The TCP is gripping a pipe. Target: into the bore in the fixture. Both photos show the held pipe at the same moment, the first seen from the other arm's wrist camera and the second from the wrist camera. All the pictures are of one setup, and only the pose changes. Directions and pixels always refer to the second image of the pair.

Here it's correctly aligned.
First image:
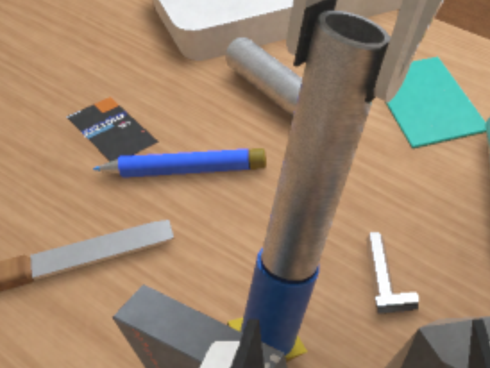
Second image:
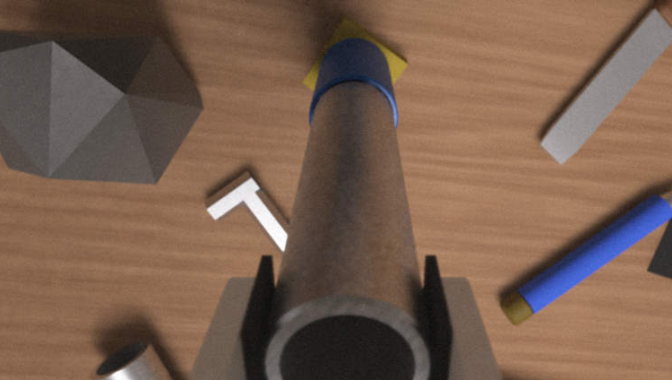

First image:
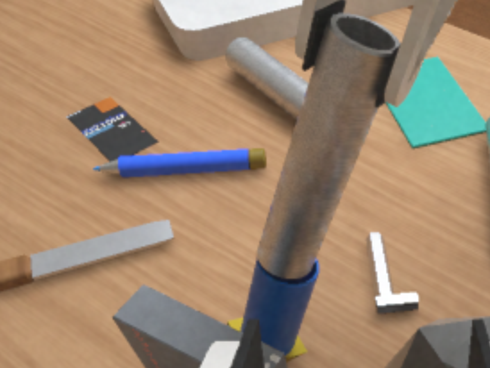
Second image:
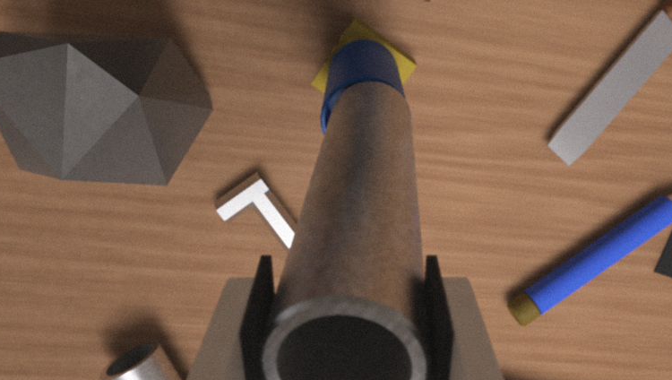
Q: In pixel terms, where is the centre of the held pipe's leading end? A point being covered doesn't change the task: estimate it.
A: (371, 121)
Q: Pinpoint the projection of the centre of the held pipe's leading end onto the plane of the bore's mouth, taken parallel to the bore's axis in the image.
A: (370, 117)

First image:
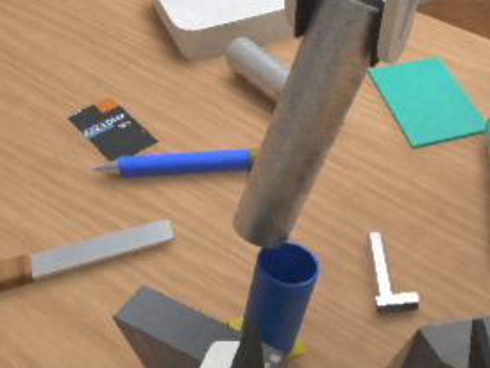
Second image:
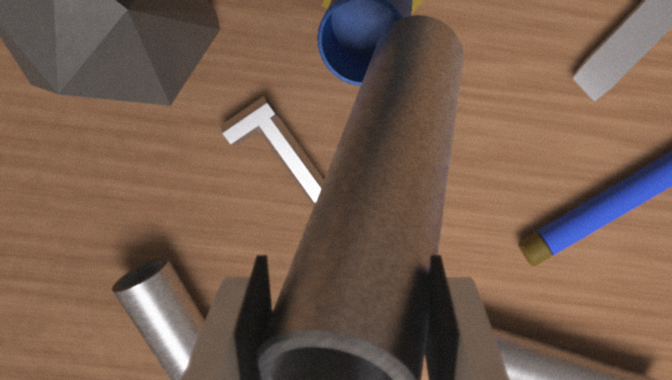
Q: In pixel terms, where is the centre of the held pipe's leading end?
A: (418, 58)
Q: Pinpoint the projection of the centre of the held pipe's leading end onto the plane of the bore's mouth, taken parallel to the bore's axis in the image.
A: (419, 46)
